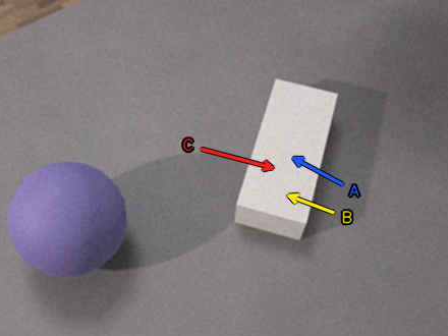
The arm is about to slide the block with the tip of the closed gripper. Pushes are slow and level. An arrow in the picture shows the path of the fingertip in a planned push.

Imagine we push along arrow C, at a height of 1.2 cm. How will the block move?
It slides, and turns counterclockwise by about 15° (seen from above).
